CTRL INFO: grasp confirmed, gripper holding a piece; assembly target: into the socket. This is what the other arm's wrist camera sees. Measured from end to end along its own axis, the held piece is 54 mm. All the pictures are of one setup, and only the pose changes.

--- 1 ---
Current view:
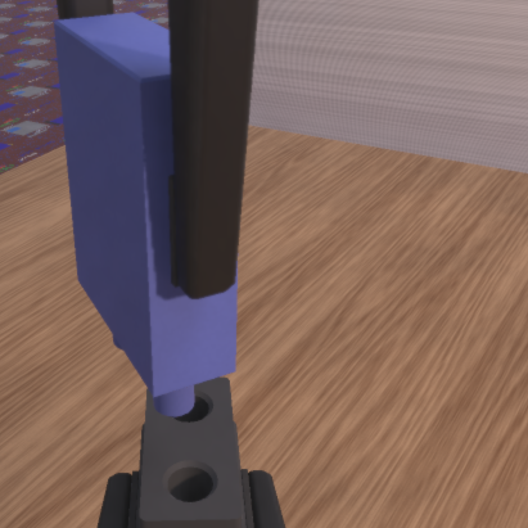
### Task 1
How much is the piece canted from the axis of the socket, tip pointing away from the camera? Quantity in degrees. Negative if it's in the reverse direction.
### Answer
0

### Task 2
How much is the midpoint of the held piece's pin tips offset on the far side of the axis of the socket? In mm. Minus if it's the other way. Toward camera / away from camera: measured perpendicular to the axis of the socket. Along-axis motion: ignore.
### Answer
+0.8

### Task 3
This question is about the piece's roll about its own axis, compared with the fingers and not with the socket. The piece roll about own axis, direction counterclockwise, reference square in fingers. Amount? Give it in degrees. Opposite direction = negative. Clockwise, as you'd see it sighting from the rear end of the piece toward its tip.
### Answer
0

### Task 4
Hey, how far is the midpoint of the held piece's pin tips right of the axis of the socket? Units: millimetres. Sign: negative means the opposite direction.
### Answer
-6.0

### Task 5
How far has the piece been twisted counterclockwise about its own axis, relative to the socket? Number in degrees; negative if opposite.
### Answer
+24

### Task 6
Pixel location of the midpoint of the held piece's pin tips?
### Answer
[151, 372]

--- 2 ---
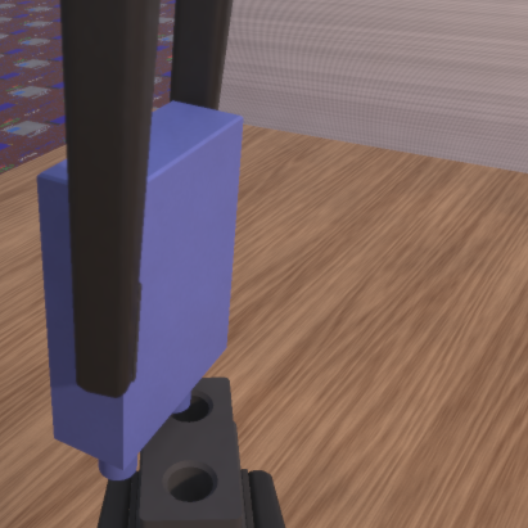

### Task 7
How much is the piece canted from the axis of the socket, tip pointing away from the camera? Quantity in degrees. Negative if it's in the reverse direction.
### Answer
+1

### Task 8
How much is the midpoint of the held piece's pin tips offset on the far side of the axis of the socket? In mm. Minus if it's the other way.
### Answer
+1.6

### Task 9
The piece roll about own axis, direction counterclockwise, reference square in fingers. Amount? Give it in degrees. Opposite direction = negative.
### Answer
-16

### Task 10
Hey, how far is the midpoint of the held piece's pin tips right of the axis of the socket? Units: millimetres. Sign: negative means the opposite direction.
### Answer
-7.3

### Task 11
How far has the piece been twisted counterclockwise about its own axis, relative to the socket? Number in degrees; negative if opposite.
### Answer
-29

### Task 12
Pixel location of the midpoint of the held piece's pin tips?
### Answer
[147, 434]

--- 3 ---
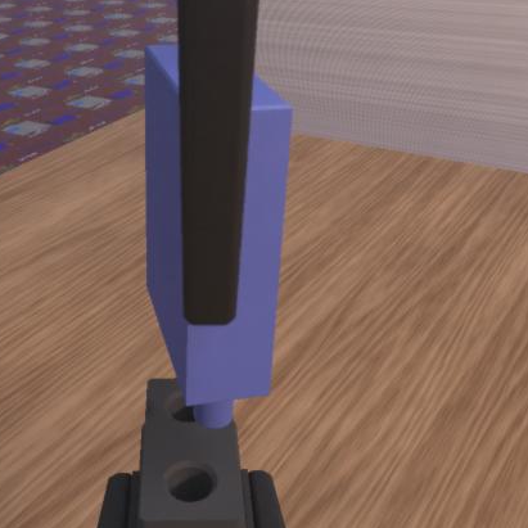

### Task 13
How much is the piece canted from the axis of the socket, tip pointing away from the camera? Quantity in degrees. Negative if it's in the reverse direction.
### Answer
-1

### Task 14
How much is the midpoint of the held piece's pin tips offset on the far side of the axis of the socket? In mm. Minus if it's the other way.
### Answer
+4.5

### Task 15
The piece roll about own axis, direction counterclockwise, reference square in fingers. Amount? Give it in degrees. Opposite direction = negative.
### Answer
+12

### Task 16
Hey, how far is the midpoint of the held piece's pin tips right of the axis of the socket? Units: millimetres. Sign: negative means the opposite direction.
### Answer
+1.9

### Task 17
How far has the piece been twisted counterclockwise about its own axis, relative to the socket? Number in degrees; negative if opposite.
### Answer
+12

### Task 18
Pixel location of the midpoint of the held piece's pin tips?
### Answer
[200, 383]

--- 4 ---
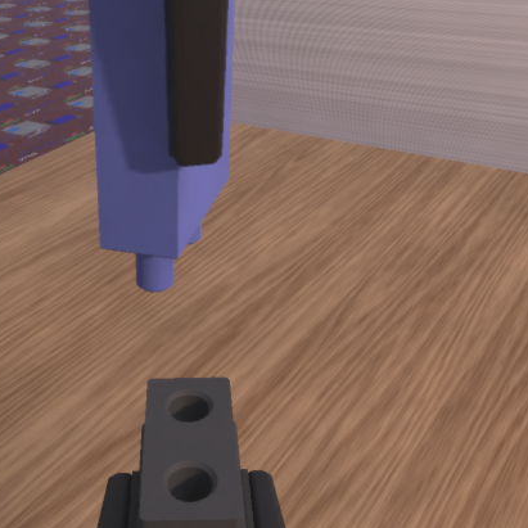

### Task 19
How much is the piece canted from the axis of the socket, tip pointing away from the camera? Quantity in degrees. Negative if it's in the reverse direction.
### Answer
-2

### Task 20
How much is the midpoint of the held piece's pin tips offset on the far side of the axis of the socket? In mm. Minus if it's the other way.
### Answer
+19.1

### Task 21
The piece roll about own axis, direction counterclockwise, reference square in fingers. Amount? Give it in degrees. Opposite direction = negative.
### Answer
-27

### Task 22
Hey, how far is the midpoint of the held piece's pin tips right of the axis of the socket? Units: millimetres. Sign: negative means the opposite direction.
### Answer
-2.6

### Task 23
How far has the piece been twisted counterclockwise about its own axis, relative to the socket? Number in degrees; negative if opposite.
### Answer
-16

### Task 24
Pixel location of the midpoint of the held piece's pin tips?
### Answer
[170, 260]

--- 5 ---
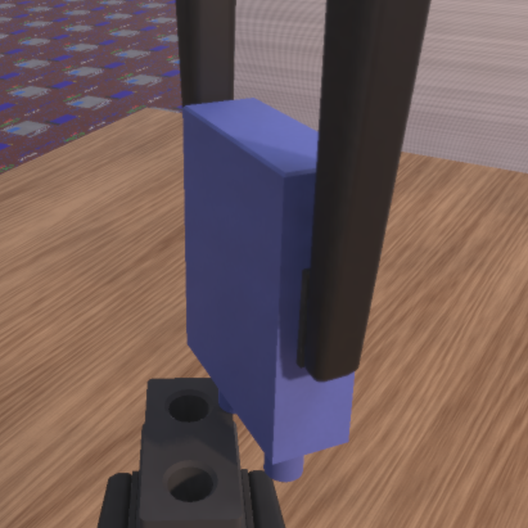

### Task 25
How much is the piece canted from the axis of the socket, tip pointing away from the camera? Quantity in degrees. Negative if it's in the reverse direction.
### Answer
-3

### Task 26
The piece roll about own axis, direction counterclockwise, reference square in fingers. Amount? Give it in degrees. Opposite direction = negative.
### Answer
0

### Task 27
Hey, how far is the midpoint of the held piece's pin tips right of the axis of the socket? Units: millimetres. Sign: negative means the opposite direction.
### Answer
+11.7

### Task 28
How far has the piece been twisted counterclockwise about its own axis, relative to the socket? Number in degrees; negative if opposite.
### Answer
+21

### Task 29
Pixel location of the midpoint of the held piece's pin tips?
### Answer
[258, 436]

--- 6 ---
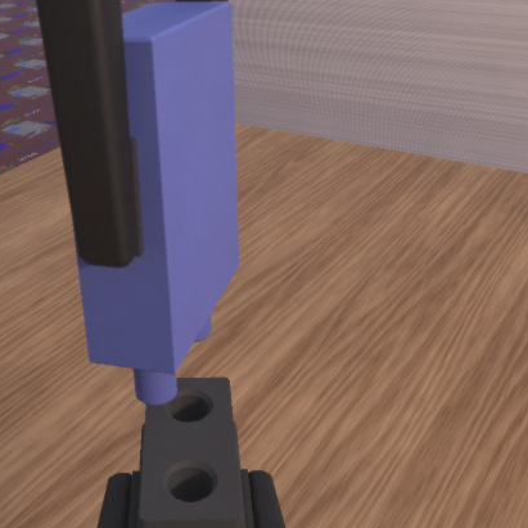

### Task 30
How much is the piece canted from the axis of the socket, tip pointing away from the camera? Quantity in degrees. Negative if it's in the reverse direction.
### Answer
-5

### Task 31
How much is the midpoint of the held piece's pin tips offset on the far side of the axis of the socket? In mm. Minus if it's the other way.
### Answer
0.0

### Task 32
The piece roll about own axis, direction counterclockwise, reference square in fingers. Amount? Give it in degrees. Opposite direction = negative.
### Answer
0

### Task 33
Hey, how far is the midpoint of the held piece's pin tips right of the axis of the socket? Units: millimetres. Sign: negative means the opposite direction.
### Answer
-2.0

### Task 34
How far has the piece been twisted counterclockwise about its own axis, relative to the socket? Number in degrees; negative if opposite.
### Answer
-19

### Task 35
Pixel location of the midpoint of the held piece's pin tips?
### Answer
[176, 363]

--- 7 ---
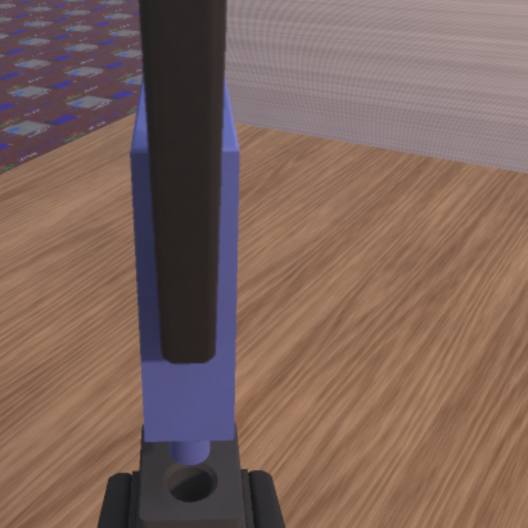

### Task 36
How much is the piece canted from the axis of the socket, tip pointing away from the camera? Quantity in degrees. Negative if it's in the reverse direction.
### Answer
0

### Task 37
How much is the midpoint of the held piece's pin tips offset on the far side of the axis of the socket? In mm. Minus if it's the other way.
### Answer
0.0

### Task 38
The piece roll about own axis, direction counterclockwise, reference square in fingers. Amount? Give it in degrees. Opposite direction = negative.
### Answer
0

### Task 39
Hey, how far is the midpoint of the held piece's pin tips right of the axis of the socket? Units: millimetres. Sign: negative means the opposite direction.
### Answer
0.0

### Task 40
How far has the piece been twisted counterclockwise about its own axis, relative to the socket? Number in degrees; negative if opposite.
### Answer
0

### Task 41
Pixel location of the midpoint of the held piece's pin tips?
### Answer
[189, 414]
